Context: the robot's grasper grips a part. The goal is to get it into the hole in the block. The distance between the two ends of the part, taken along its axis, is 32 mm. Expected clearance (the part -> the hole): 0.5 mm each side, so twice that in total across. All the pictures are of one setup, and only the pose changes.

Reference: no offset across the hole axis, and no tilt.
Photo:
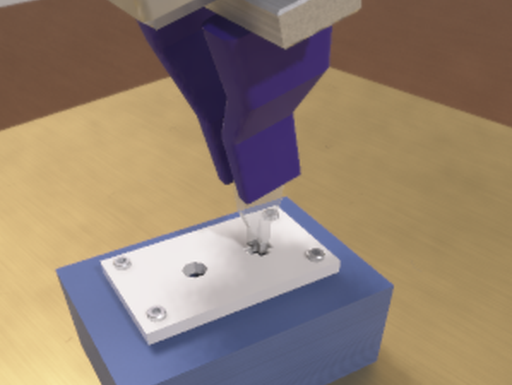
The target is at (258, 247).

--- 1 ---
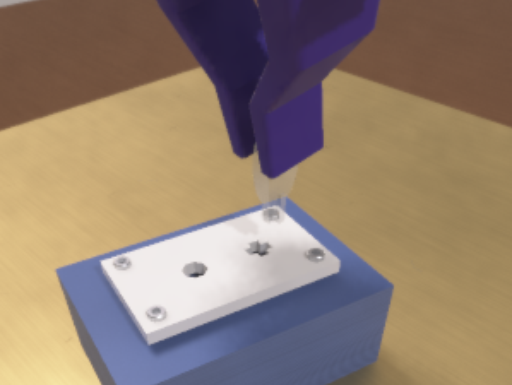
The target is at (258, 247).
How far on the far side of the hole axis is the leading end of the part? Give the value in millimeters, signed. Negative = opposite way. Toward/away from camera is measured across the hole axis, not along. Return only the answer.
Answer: 1.0

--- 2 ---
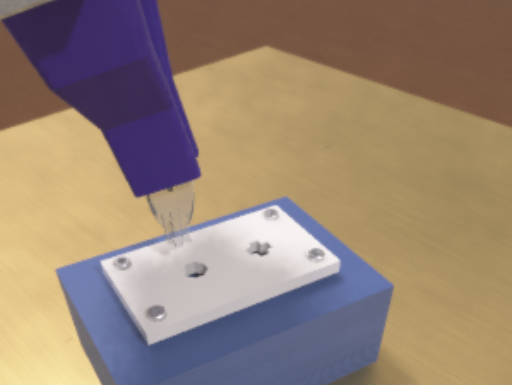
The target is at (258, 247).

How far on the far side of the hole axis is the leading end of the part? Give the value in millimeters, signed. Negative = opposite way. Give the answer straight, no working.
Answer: -5.0

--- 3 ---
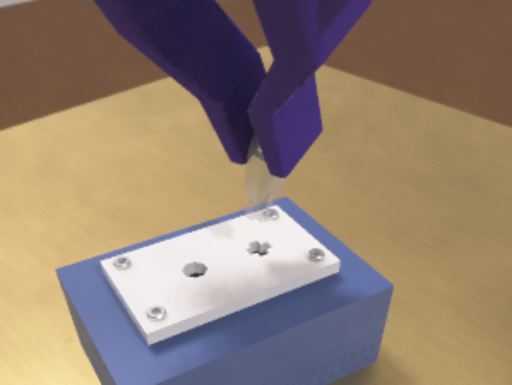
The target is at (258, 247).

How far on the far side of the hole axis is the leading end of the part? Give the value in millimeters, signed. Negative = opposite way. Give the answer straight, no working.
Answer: -5.3

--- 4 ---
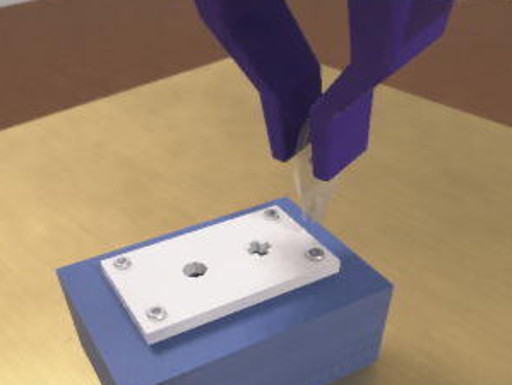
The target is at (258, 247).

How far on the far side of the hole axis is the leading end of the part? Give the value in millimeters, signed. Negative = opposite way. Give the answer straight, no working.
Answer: 6.7

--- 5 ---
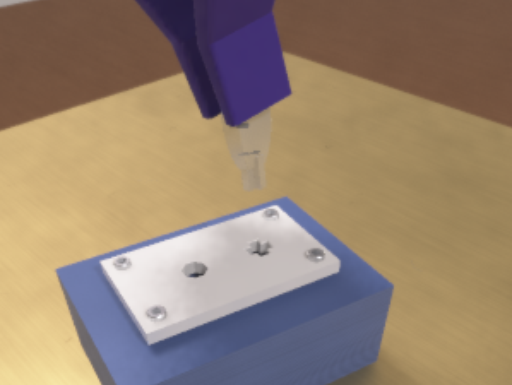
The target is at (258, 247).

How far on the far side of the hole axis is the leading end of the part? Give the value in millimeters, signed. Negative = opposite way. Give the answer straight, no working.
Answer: -1.0

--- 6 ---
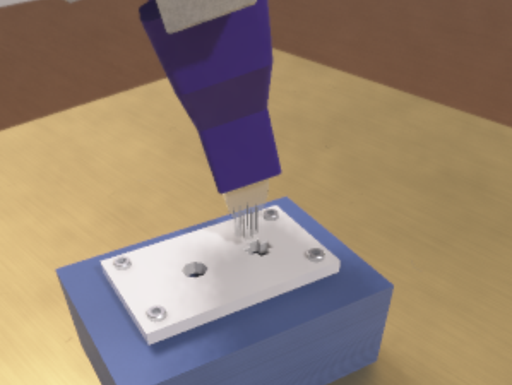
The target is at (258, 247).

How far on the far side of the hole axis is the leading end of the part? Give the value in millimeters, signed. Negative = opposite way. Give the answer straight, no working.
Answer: 1.8

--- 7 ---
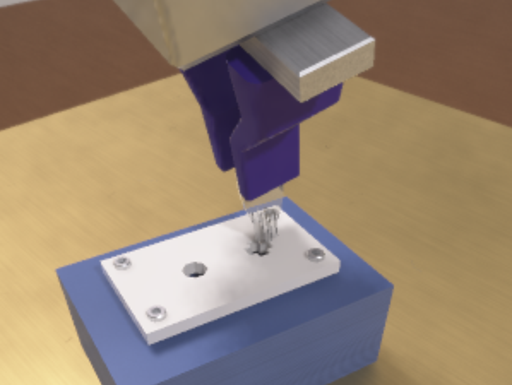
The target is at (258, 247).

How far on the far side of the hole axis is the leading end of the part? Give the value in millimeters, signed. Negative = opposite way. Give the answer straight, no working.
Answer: 4.0
